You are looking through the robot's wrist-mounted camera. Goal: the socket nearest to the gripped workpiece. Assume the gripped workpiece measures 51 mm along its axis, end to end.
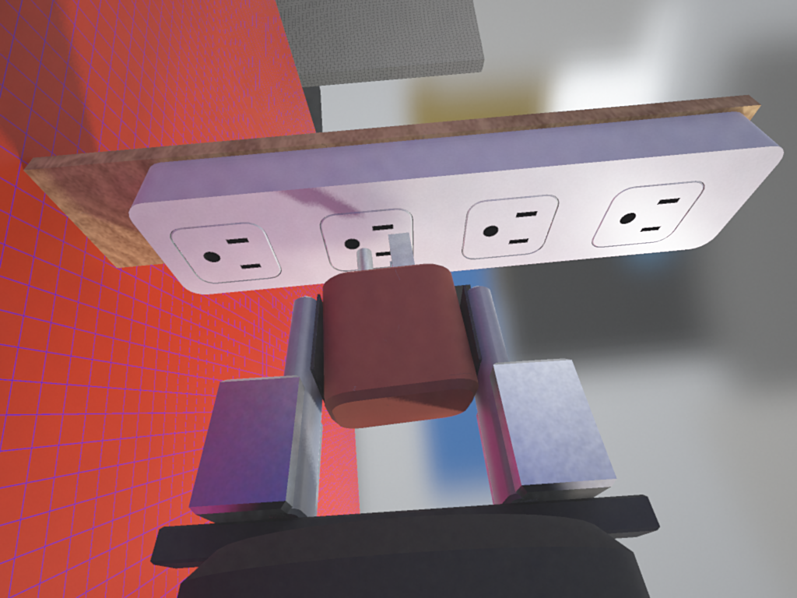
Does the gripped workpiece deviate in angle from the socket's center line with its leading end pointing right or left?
left
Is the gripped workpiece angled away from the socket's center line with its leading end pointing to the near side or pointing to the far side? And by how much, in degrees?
near side, 3°
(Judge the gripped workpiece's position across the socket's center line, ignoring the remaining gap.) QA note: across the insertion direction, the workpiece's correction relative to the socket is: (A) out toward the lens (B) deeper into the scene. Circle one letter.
B
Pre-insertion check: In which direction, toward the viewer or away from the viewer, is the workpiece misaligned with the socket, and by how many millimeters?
Toward the viewer, 6.8 mm
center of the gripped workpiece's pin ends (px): [382, 249]
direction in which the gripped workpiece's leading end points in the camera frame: [-0.12, -0.83, 0.55]
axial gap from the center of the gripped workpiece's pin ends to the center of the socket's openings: 10.2 mm
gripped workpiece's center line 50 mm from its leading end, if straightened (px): [395, 403]
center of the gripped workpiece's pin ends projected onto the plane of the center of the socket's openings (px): [380, 227]
